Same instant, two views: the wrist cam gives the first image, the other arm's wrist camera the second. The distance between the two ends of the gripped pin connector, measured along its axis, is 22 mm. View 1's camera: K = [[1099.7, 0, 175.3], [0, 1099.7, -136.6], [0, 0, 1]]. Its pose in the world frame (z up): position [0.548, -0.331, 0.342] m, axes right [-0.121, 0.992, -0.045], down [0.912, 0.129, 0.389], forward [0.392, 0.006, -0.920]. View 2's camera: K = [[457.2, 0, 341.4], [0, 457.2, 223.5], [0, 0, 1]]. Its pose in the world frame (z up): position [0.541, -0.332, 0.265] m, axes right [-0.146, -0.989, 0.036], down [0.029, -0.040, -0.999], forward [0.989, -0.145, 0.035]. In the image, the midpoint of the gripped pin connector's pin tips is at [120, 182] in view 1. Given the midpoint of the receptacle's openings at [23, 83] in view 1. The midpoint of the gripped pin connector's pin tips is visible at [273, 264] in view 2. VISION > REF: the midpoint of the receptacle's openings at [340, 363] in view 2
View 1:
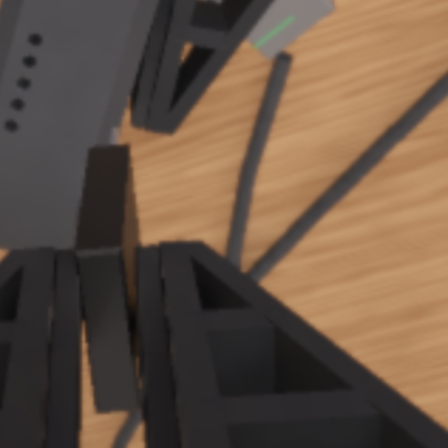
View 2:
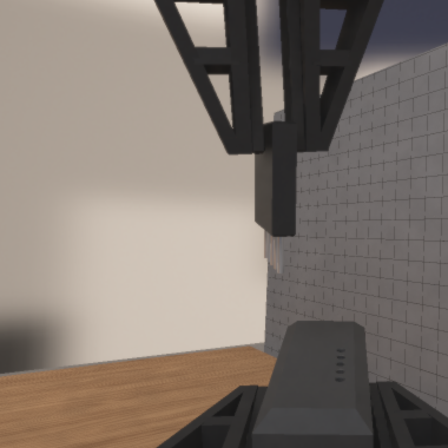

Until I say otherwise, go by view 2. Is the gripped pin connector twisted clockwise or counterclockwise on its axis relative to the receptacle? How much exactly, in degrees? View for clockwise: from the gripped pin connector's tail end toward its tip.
Counterclockwise, 22 degrees
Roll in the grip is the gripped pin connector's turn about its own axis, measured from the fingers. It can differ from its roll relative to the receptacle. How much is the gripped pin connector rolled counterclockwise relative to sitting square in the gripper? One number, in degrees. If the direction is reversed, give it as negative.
5
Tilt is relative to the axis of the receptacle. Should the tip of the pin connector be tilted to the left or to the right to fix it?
The tip should be tilted to the right.
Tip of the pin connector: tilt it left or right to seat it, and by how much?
Right by 2°
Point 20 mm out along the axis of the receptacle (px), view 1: [2, 173]
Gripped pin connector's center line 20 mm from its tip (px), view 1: [109, 316]
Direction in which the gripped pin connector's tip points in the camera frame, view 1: [-0.01, -0.22, 0.98]
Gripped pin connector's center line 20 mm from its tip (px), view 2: [274, 137]
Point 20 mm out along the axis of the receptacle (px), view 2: [340, 247]
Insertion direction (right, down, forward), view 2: [0.00, 0.98, 0.17]
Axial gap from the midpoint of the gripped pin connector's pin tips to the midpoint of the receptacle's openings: 17 mm
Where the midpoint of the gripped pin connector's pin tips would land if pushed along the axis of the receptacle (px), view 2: [275, 364]
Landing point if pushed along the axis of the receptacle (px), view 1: [121, 104]
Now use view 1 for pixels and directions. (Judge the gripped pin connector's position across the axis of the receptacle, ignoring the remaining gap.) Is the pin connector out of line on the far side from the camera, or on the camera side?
On the far side from the camera, 1 mm.
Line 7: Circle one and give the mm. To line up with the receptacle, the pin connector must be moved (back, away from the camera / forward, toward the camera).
Forward, toward the camera, 1 mm
